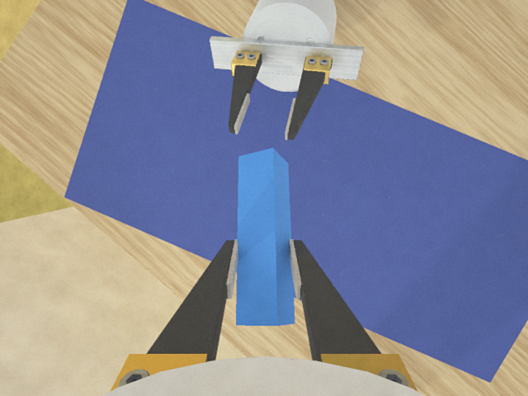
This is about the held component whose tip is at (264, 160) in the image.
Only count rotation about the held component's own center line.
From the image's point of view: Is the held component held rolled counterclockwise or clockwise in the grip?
counterclockwise
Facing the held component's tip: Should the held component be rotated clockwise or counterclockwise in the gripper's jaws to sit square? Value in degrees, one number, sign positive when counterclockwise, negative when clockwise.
26.3
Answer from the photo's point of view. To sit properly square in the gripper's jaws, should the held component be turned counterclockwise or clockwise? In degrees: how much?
clockwise, 26.3°
